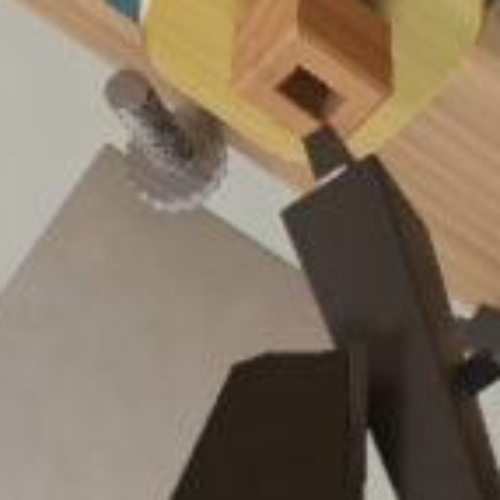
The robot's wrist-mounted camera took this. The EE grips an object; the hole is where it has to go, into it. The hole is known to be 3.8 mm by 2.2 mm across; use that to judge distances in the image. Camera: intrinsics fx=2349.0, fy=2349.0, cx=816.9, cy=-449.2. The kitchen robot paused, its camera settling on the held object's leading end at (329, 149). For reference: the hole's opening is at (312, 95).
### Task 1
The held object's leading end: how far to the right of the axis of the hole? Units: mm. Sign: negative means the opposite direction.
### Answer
1.0

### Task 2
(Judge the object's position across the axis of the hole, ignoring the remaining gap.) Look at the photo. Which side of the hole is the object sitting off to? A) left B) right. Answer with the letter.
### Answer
B

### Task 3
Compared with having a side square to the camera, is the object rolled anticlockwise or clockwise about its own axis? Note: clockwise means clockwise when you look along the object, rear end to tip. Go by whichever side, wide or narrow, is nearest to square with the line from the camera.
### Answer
anticlockwise

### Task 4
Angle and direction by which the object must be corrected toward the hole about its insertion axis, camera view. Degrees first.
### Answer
19° counterclockwise

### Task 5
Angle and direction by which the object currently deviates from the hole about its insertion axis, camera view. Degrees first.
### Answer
19° clockwise

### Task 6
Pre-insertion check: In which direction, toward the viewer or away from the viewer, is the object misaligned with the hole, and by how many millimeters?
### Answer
Away from the viewer, 1.0 mm
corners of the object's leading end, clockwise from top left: (300, 137), (328, 119), (358, 161), (330, 178)
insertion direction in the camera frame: [-0.19, -0.31, 0.93]
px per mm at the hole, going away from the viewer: 14.5
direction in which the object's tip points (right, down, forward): [-0.37, -0.30, 0.88]

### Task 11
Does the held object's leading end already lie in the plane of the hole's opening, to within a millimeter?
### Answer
no
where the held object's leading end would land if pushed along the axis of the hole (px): (329, 108)
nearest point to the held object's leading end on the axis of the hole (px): (311, 135)
